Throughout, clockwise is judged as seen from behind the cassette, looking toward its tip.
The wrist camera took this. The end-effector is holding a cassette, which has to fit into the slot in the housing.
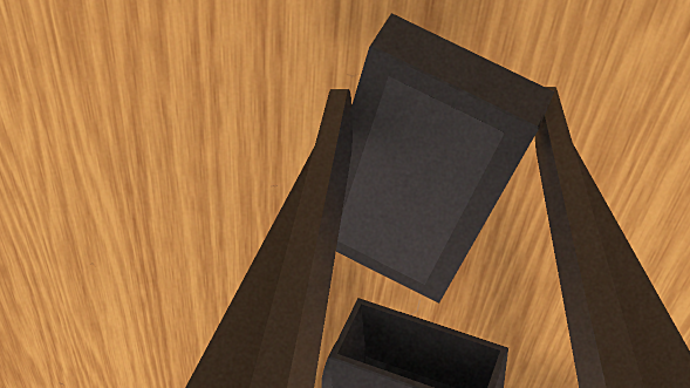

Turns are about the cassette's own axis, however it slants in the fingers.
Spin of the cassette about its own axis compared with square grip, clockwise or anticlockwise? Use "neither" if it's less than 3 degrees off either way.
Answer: Clockwise
